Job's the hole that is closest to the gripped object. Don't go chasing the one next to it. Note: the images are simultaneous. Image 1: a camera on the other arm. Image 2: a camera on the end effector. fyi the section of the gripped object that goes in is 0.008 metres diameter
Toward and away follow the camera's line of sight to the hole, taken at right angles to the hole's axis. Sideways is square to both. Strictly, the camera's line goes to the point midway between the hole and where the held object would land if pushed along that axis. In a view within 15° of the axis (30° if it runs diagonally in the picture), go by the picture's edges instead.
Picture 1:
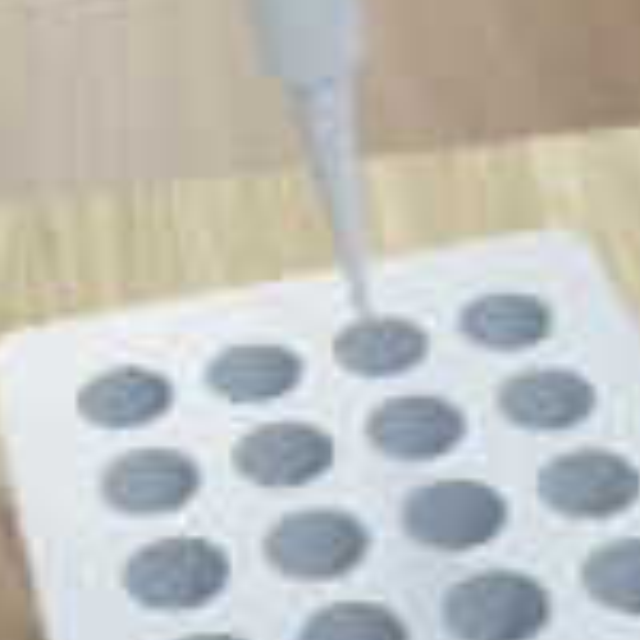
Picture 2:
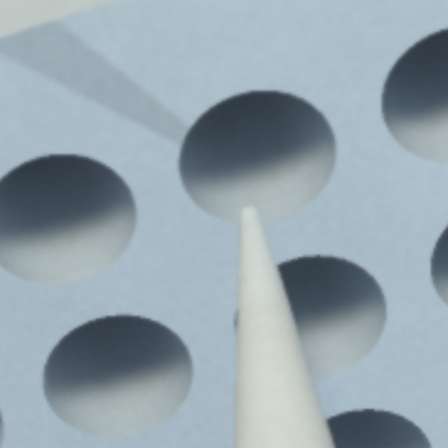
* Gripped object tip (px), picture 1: (364, 315)
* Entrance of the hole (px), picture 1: (380, 346)
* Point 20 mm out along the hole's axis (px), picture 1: (372, 217)
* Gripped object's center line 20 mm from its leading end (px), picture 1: (337, 184)
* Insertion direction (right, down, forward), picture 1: [0.00, 0.85, 0.53]
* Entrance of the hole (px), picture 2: (257, 158)
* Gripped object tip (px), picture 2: (250, 215)
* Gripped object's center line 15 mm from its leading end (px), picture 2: (266, 328)
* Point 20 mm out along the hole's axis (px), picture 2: (310, 302)
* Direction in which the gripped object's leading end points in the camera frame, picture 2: [0.10, -0.44, 0.89]
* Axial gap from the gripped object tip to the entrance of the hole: 6.1 mm
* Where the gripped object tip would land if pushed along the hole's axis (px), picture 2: (235, 174)
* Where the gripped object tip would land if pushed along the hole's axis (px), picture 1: (367, 353)

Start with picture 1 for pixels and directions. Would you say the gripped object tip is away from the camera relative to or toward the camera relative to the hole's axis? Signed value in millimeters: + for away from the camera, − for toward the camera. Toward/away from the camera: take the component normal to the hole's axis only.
-1.3

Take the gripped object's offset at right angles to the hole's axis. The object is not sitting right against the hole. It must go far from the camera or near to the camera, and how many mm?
Far from the camera, by 1.3 mm.

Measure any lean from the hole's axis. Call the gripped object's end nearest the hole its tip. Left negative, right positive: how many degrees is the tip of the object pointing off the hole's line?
6°

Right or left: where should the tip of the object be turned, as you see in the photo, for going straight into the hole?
left

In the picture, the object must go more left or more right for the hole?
More right

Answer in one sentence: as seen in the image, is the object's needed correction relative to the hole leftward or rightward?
Its needed correction is rightward.

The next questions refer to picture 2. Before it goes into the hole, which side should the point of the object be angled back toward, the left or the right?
It should be angled back toward the left.

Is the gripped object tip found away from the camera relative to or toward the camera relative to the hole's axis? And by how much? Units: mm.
0.8 mm away
